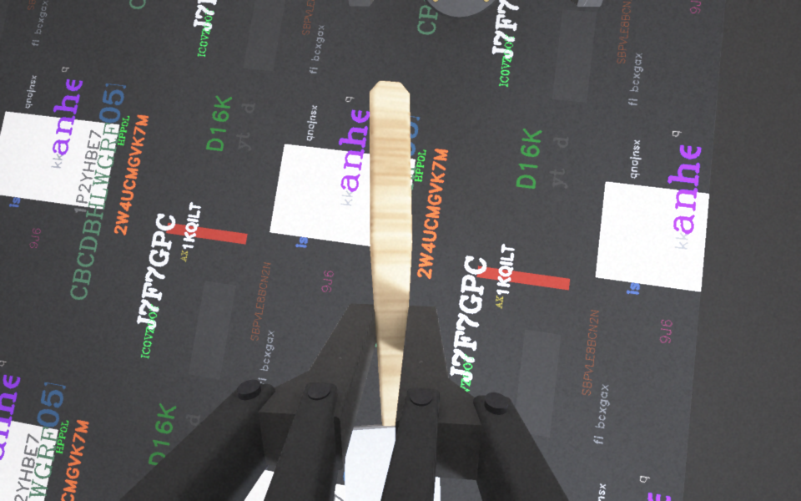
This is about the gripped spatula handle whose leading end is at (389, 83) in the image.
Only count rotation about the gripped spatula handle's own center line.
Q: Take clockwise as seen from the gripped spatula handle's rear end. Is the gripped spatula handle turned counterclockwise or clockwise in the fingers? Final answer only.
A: clockwise
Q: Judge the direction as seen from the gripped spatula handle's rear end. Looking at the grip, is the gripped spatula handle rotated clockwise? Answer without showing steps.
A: yes
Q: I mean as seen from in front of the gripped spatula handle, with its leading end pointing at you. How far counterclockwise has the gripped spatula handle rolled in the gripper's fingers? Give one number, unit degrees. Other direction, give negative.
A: 12
